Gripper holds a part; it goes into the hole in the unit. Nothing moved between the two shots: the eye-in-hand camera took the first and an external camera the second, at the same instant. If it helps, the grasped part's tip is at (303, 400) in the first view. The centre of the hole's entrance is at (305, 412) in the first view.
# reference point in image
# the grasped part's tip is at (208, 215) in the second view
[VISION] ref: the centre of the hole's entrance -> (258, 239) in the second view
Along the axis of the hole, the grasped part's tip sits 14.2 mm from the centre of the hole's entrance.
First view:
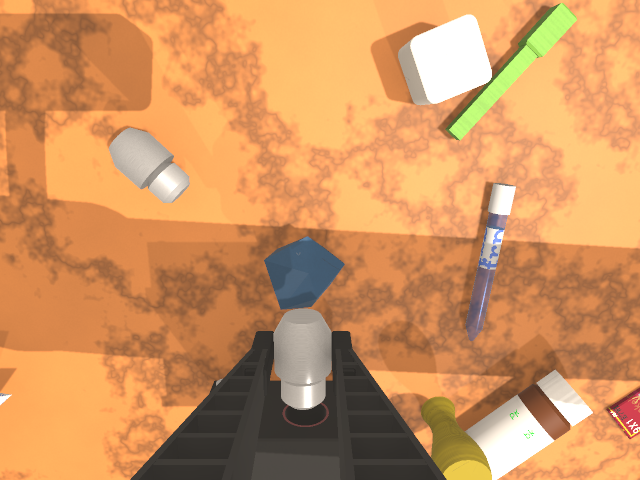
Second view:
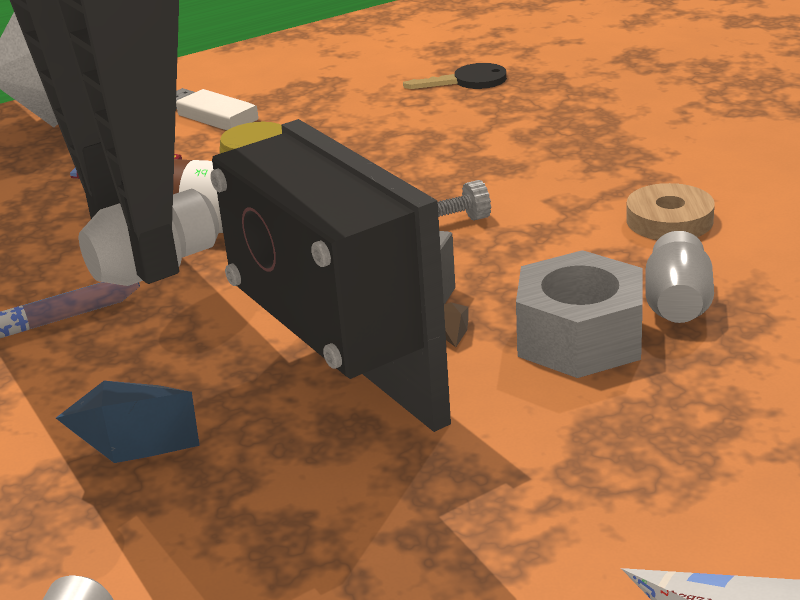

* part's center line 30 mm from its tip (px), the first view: (302, 329)
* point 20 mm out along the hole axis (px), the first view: (305, 369)
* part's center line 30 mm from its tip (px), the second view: (108, 249)
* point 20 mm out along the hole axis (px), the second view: (196, 262)
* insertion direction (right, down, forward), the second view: [0.83, -0.34, 0.45]
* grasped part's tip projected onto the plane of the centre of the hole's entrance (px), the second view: (253, 199)
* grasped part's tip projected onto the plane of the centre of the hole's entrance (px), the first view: (303, 432)

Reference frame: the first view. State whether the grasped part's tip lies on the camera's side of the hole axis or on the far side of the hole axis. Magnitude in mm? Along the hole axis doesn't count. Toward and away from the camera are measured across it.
camera's side, 12.9 mm

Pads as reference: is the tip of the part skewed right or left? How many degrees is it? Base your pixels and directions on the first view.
0°

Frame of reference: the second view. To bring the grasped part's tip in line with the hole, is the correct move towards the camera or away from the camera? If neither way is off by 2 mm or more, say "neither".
away

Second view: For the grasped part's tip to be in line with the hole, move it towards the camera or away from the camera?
away
